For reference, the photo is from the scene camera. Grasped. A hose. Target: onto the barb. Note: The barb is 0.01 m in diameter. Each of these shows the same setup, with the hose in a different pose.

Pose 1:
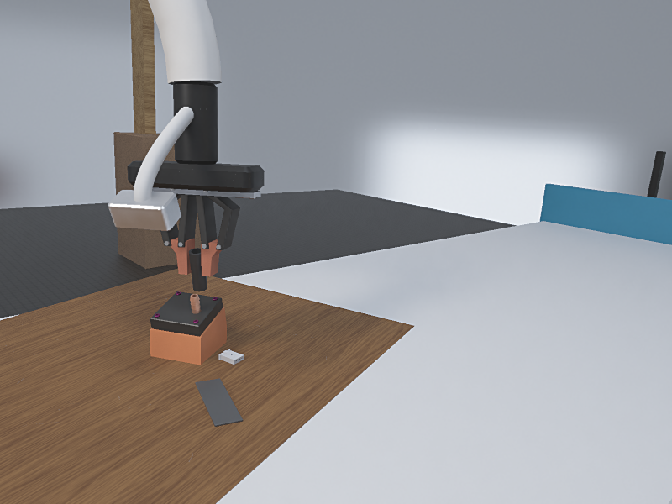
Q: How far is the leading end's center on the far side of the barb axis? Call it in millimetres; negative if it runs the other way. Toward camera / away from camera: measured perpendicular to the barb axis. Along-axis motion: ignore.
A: -3.6
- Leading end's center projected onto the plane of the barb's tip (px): [201, 296]
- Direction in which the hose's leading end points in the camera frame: [-0.02, 0.89, 0.46]
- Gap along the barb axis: 10.3 mm

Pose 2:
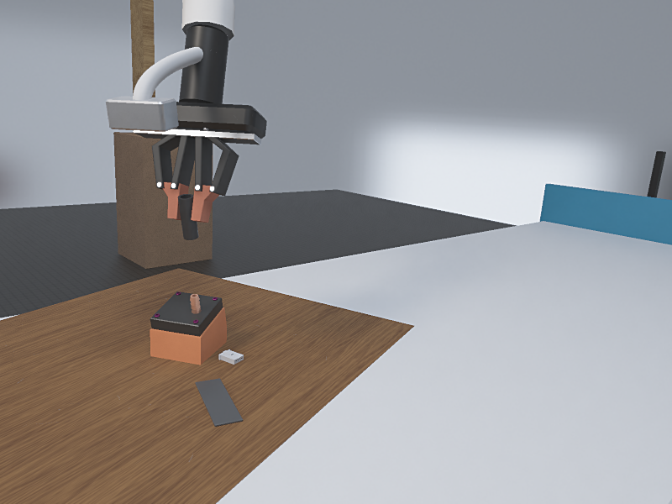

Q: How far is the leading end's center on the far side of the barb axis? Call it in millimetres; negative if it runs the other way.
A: +0.3
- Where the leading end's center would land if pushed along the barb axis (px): [198, 294]
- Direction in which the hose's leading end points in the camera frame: [0.00, 0.89, 0.46]
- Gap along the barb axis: 68.0 mm

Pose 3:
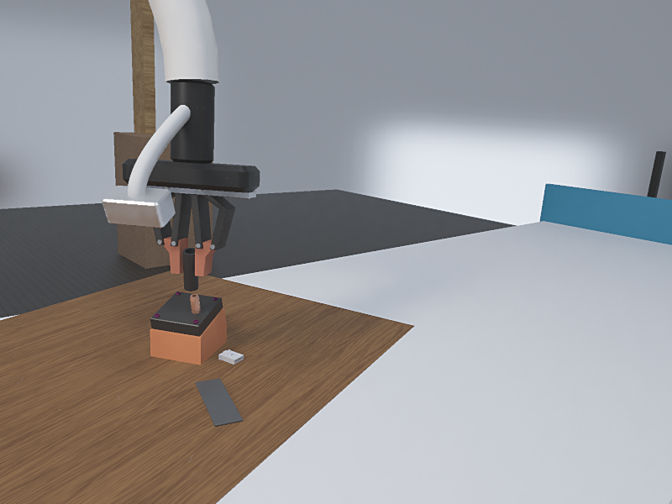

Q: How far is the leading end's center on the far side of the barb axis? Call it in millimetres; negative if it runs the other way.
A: -3.5
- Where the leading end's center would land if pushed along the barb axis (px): [192, 297]
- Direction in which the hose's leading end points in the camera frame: [-0.11, 0.87, 0.48]
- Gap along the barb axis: 12.4 mm

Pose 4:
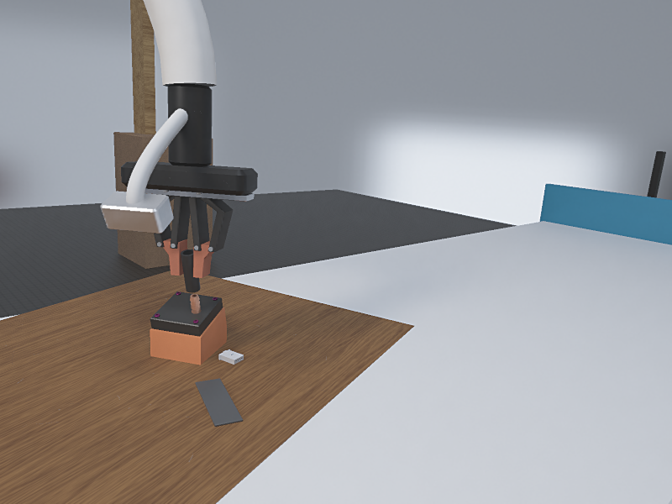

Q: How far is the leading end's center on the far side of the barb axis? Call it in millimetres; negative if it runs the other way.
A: 0.0
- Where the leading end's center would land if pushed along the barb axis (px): [194, 295]
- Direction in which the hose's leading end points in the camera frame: [0.00, 0.89, 0.46]
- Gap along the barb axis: 8.0 mm

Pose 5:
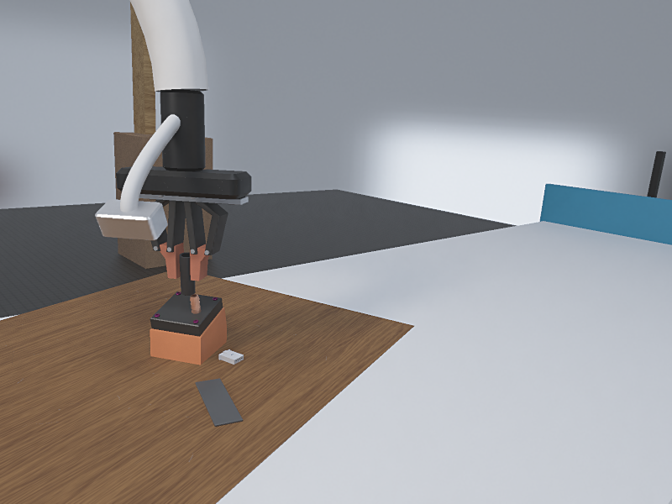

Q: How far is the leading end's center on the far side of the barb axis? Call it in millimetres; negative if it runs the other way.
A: +5.8
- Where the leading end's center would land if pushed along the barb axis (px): [188, 293]
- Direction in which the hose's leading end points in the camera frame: [-0.07, 0.92, 0.39]
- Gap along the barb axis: 1.6 mm

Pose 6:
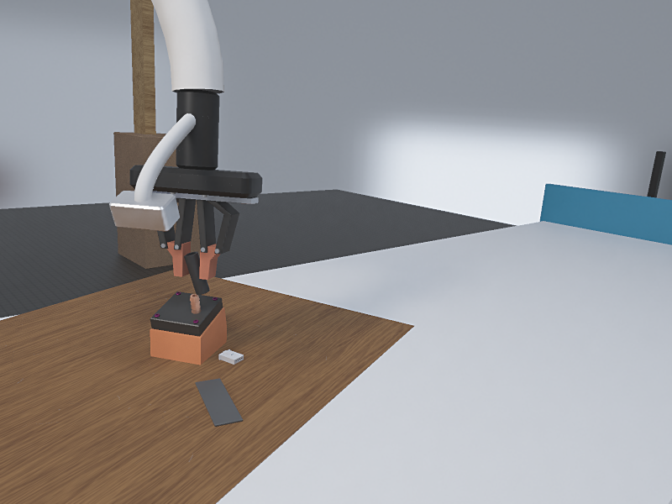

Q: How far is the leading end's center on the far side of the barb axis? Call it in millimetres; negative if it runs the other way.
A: +1.0
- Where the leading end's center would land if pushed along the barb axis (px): [203, 293]
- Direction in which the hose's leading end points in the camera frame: [0.22, 0.93, 0.29]
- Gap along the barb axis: 2.2 mm

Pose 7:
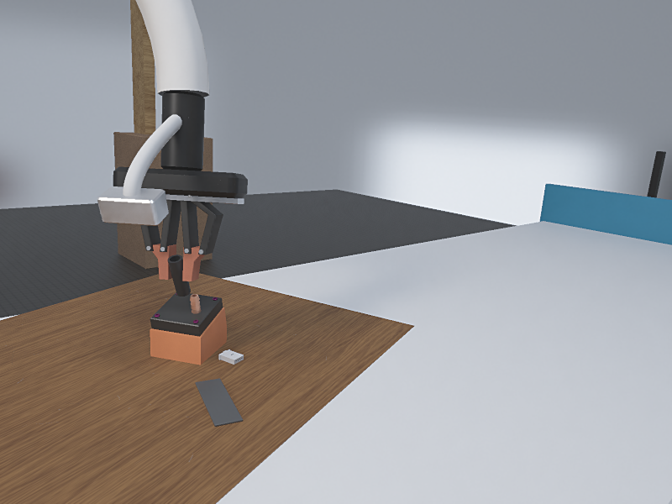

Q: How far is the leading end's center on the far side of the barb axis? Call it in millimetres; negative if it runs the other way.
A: +5.9
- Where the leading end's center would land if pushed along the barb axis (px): [184, 294]
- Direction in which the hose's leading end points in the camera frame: [0.05, 0.83, 0.56]
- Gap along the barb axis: 2.5 mm

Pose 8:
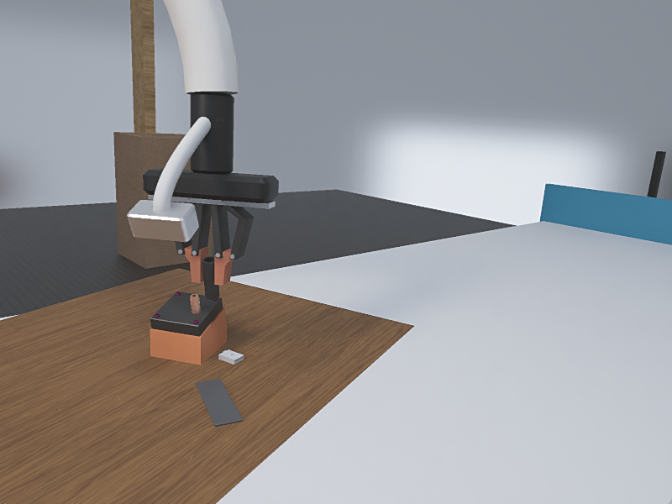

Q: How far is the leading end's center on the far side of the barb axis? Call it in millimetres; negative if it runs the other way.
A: -8.4
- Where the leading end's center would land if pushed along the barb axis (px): [212, 297]
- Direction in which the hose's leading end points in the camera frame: [-0.04, 0.89, 0.46]
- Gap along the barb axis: 1.3 mm
